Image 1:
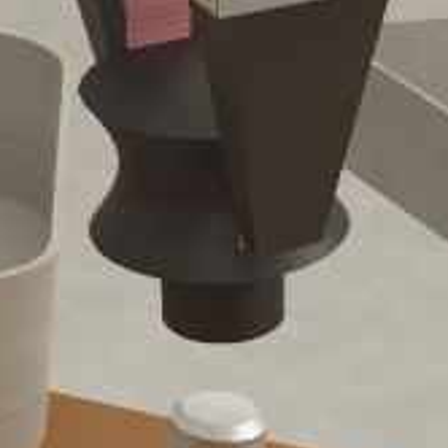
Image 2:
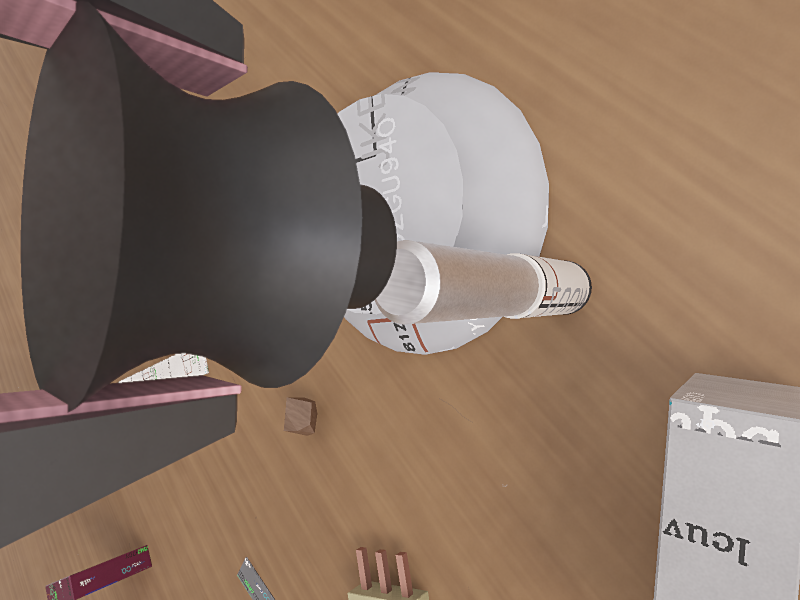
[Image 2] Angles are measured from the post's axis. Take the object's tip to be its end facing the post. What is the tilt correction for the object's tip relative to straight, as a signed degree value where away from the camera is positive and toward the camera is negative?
+8°
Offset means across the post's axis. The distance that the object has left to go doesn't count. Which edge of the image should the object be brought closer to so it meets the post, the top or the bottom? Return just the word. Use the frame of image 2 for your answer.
bottom
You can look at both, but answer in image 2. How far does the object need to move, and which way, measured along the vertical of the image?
6.1 mm toward the bottom
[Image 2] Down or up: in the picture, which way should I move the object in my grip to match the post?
down
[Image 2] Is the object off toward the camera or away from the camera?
toward the camera
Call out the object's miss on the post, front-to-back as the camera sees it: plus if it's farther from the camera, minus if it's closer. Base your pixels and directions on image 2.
-1.4 mm
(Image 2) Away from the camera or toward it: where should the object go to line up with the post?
Away from it
